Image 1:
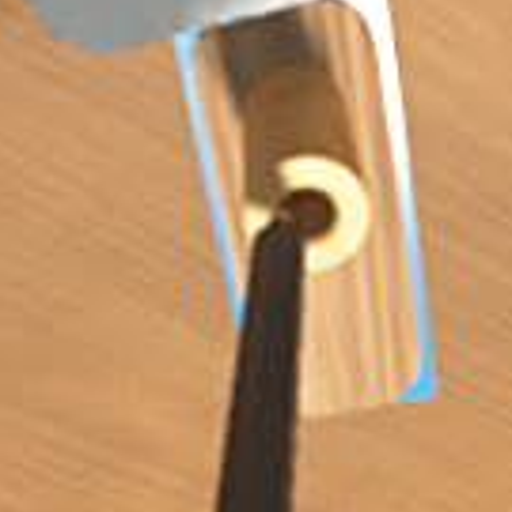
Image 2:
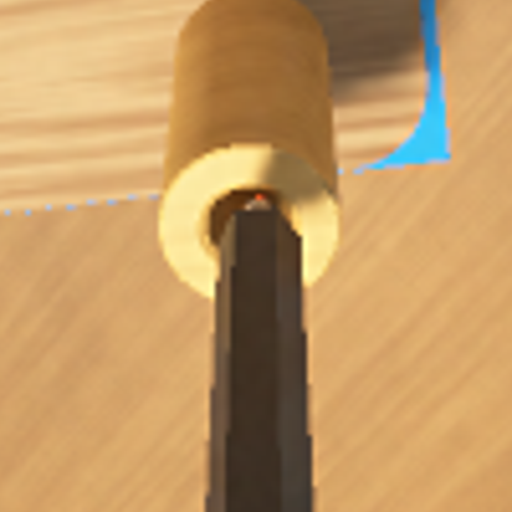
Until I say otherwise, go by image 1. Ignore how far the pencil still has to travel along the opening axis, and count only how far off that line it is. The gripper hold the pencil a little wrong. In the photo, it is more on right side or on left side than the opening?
Left side

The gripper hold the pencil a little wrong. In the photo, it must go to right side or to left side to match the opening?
Right side

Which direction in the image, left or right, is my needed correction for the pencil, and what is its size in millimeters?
Right, 3.6 mm

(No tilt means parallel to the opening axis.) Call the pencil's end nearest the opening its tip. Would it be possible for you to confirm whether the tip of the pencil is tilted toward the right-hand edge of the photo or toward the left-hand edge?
It is tilted toward the right-hand edge.

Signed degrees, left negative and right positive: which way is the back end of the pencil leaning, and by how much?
-4°

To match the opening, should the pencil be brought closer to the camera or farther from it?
Farther
